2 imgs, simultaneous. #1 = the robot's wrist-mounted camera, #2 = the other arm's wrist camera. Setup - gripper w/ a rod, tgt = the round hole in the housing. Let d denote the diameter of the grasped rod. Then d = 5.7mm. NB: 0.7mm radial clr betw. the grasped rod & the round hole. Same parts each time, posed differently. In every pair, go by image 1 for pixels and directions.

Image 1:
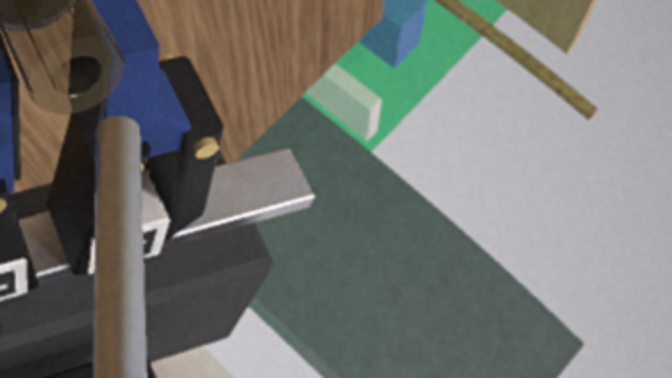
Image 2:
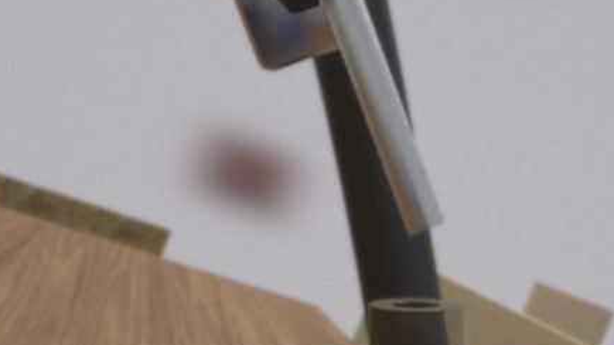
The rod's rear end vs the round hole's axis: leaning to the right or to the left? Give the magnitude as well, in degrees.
Left, 19°
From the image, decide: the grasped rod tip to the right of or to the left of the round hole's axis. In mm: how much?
Right, 1.5 mm
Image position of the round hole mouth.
[77, 77]

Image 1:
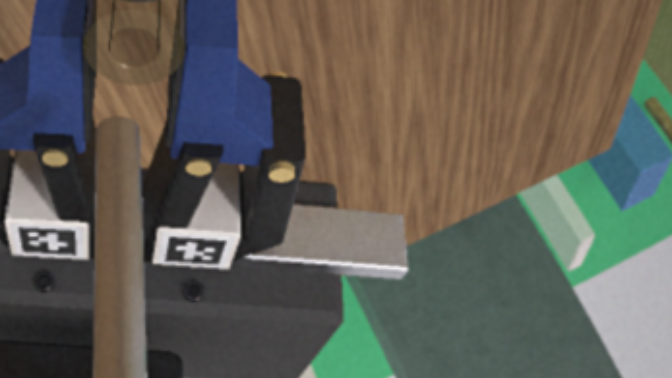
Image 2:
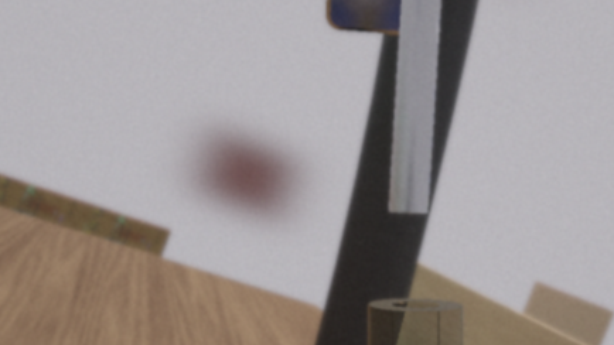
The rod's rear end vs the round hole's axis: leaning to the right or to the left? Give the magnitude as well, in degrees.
Right, 3°
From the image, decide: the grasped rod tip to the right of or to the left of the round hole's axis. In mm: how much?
Left, 1.4 mm
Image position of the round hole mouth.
[133, 48]
